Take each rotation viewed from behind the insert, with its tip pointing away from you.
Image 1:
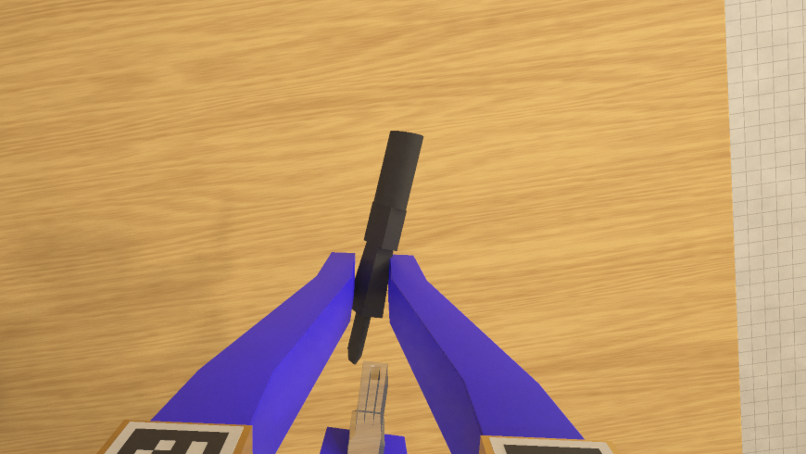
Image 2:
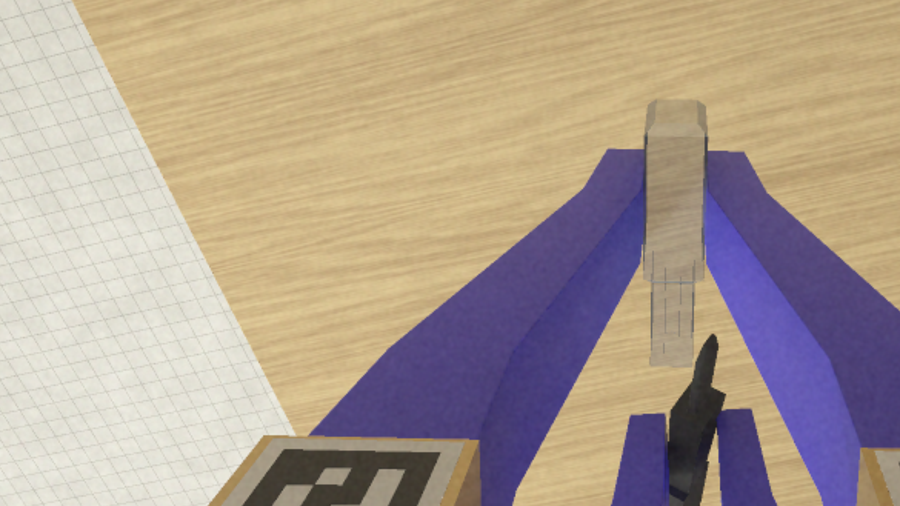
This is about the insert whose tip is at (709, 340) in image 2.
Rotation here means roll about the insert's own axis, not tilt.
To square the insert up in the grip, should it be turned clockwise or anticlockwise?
clockwise
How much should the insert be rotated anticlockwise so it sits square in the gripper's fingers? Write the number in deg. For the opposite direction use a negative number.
-28
